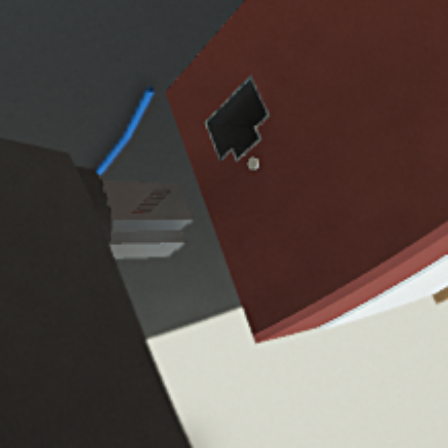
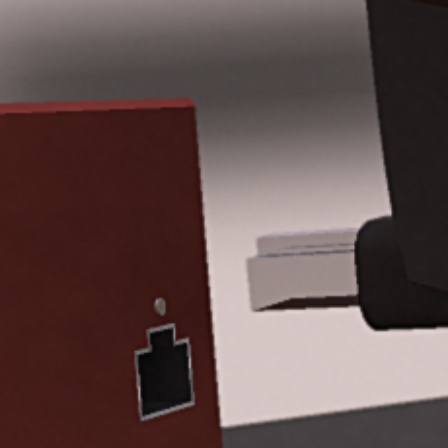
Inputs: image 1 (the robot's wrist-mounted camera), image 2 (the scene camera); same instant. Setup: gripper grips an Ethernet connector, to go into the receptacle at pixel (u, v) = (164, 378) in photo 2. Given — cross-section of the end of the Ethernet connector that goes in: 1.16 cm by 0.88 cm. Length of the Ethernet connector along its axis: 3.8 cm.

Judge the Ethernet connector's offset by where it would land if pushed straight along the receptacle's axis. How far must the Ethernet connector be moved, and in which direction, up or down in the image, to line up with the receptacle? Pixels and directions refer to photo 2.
11.7 mm down
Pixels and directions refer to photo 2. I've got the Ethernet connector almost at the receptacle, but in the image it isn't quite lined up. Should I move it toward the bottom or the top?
bottom
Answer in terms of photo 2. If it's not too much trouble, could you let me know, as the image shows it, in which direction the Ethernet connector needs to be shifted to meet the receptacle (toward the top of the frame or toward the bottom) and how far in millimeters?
Toward the bottom of the frame, 11.7 mm
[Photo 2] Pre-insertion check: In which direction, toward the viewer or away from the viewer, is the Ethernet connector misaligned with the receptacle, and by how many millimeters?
Away from the viewer, 14.5 mm
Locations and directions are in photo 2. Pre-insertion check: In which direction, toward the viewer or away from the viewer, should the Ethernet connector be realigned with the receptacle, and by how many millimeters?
Toward the viewer, 14.5 mm
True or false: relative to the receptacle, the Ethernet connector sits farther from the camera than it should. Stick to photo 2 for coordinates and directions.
True
